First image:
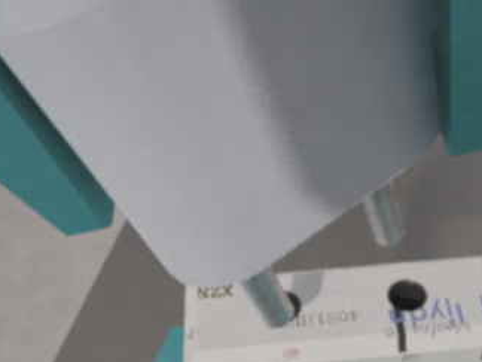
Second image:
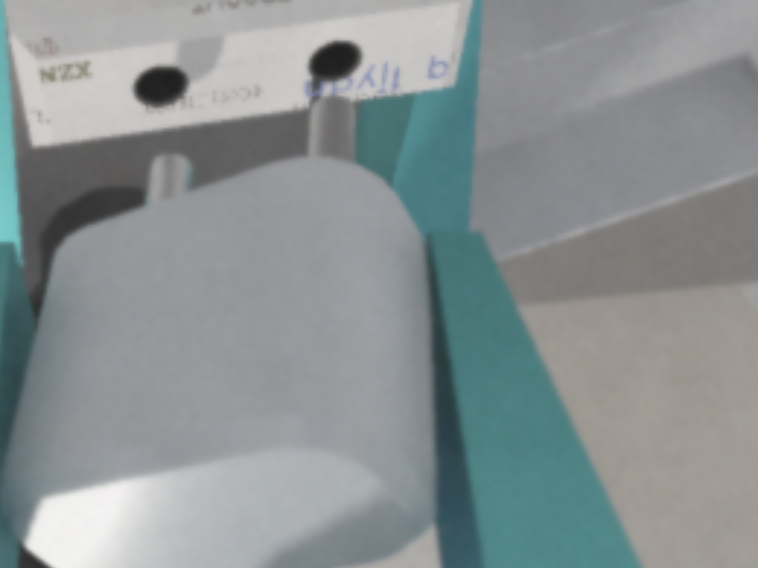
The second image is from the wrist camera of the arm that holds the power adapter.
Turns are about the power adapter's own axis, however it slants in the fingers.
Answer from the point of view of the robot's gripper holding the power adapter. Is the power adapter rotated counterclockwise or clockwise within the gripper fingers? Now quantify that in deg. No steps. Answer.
Counterclockwise, 28°
